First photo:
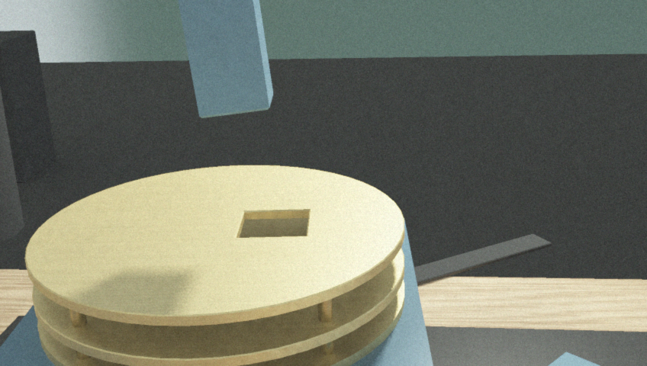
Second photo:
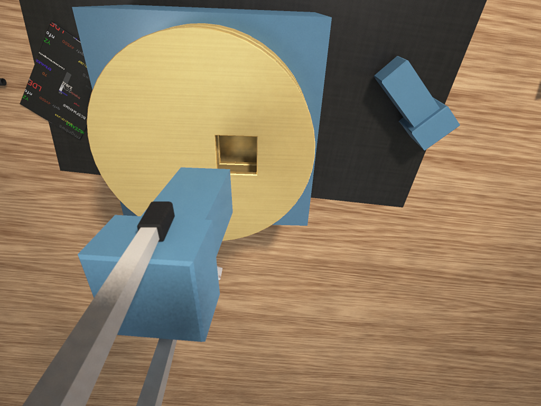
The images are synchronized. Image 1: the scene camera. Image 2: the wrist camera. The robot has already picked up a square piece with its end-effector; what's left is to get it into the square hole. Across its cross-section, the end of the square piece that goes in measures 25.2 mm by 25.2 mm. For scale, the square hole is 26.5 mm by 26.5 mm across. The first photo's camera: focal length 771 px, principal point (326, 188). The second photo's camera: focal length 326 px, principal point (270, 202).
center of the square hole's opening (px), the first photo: (273, 222)
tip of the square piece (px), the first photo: (238, 107)
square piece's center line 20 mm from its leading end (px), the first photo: (229, 53)
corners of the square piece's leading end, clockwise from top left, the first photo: (211, 104), (271, 96), (267, 109), (202, 118)
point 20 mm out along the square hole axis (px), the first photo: (270, 174)
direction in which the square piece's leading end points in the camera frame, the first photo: [0.13, 0.94, 0.31]
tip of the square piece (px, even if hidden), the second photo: (208, 189)
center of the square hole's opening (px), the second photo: (236, 155)
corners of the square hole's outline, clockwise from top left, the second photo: (214, 135), (257, 137), (256, 174), (216, 173)
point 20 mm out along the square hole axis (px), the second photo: (233, 169)
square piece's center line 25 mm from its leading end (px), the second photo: (194, 214)
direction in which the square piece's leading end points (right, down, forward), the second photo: [0.09, -0.50, 0.86]
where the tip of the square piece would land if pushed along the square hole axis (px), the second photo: (219, 153)
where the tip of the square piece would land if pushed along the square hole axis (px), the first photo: (247, 222)
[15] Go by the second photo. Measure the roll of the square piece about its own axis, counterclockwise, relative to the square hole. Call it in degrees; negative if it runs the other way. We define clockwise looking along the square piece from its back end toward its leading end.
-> 2
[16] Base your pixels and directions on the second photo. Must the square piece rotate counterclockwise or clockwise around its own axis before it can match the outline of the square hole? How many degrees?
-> 2° clockwise
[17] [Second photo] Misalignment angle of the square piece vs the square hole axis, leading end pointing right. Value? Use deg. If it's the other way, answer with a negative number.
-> 6
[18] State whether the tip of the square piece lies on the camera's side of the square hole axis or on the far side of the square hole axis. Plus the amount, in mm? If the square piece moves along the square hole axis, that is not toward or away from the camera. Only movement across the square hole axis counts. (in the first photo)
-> 2.3 mm to the far side
